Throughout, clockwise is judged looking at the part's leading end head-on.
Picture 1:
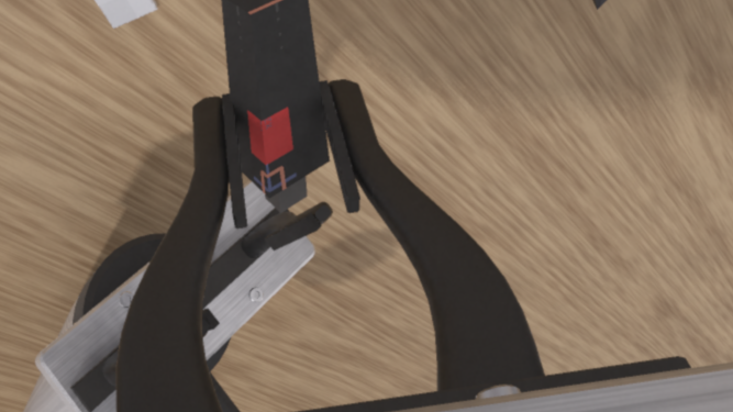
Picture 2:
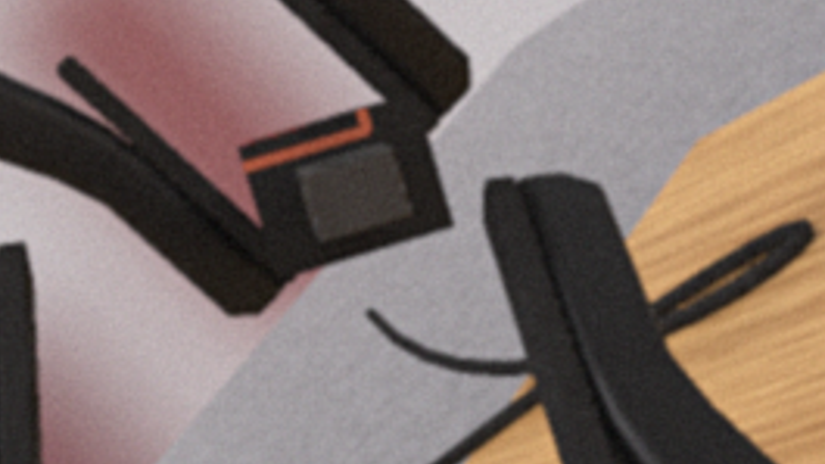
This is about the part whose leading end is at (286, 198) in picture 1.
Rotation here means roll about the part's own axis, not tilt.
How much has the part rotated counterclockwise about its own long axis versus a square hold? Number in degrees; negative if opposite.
-30

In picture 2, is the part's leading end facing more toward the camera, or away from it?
toward

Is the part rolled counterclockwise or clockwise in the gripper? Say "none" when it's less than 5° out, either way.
clockwise
